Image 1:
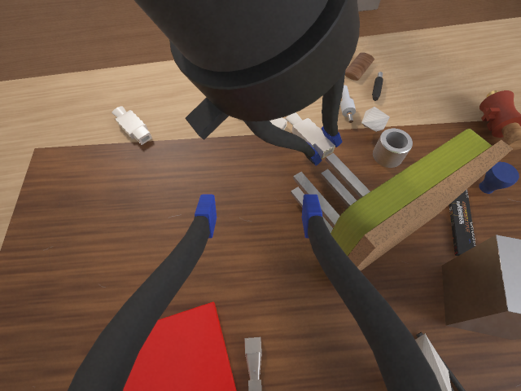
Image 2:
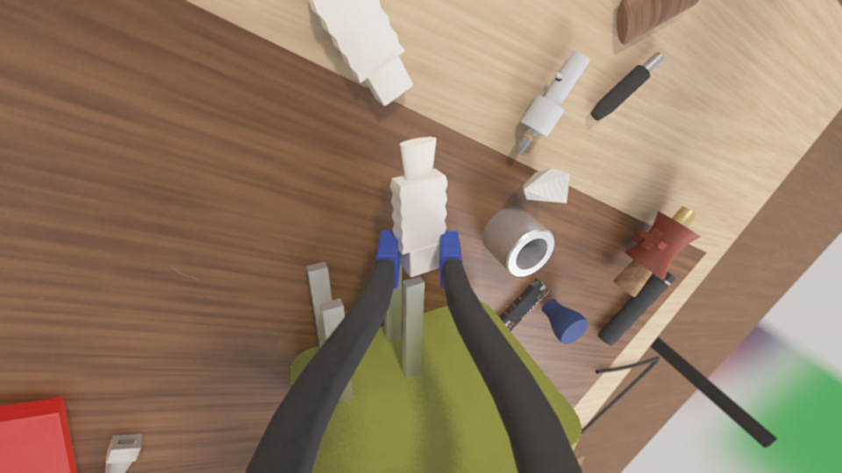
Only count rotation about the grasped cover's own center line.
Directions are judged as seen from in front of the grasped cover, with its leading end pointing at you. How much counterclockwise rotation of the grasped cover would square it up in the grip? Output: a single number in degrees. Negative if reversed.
29

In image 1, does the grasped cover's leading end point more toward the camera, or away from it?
Toward

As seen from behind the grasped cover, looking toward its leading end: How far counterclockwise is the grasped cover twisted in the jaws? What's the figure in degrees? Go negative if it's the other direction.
29

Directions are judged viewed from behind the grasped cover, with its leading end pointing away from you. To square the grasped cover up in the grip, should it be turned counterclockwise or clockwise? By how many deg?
29 deg clockwise

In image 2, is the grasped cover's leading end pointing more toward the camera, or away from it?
Away
